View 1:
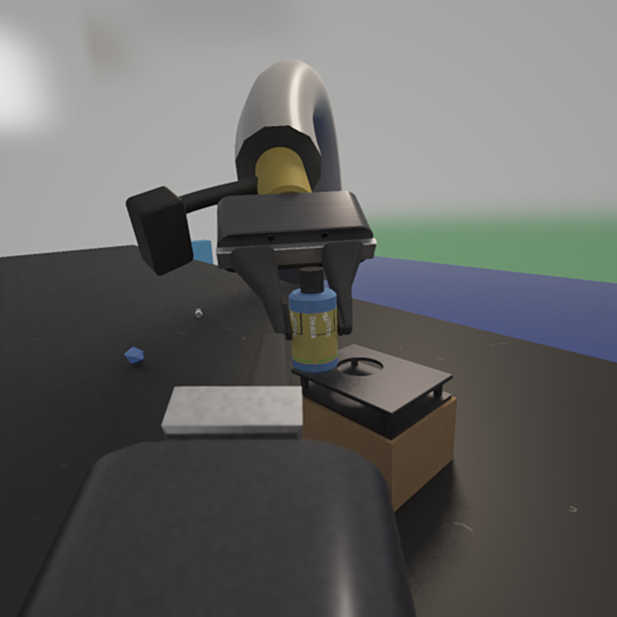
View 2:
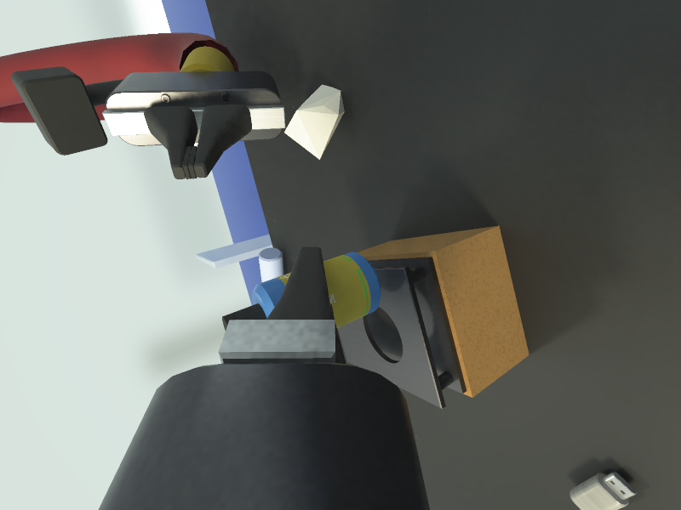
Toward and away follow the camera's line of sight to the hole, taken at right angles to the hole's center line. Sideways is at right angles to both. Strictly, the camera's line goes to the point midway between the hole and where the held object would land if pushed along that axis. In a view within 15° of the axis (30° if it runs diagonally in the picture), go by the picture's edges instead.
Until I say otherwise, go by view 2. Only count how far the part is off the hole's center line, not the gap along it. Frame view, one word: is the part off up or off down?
up
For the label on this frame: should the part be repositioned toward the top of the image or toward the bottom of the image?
Bottom
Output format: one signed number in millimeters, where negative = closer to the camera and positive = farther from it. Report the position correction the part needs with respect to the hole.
17.2
